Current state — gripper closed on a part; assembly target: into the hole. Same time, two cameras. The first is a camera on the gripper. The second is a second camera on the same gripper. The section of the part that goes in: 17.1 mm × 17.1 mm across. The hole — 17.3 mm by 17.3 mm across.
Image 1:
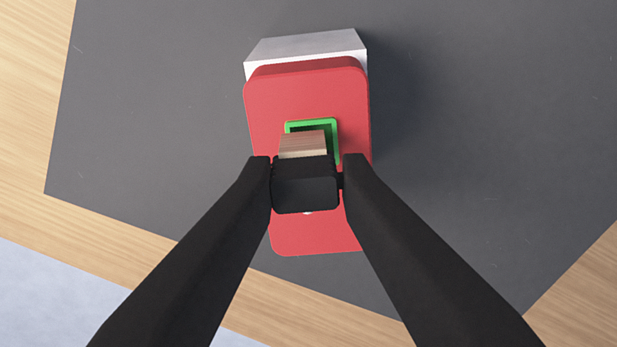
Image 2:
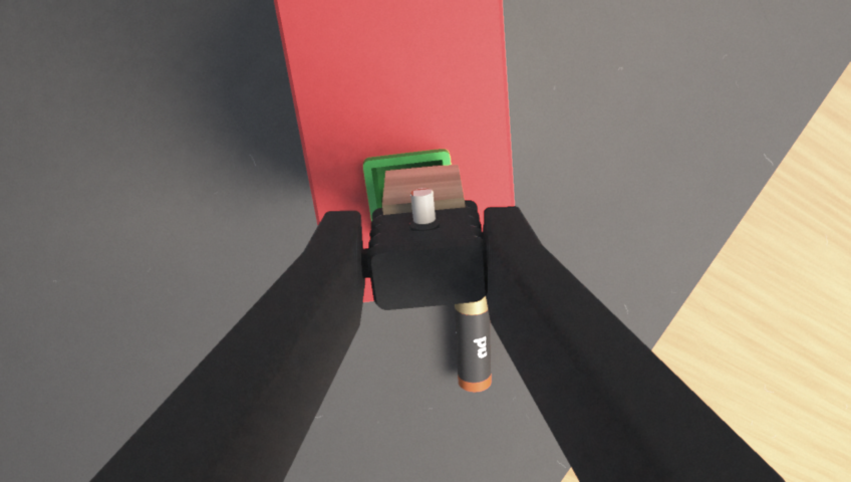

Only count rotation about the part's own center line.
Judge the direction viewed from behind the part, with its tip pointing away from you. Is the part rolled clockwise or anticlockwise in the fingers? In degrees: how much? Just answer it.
anticlockwise, 4.1°
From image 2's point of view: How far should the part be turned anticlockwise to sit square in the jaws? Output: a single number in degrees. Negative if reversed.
-4.1
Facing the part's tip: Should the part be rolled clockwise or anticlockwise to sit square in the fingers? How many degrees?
anticlockwise, 4.1°
